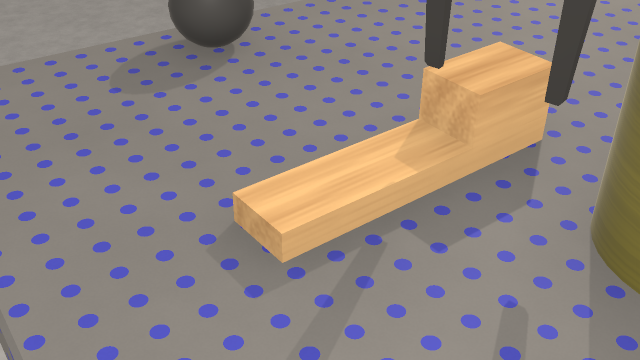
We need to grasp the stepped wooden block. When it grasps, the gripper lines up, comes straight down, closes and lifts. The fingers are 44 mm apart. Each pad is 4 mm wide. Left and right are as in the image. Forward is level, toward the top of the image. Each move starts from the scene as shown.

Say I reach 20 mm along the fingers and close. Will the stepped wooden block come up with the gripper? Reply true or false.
false

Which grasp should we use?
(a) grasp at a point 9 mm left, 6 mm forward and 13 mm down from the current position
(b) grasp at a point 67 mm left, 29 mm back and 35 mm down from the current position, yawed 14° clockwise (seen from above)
(b)

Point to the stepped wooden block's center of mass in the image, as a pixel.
[436, 135]

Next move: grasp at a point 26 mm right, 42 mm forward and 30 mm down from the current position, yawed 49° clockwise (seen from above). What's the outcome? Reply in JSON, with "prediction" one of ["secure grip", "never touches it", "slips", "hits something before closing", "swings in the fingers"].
{"prediction": "slips"}

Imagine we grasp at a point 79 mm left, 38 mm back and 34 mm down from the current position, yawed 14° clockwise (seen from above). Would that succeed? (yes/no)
yes

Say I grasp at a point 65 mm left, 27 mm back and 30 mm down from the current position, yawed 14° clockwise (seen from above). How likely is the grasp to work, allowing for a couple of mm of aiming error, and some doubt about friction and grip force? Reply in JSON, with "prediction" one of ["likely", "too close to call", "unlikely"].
{"prediction": "too close to call"}

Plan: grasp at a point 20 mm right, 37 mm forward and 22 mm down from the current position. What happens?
It's held firmly, and lifts cleanly.

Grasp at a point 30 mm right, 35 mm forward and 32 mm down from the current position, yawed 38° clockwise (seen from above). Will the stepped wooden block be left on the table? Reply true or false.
true

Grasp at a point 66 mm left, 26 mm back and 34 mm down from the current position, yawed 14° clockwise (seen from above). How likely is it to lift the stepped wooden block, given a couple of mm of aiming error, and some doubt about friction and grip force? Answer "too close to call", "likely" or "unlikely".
likely
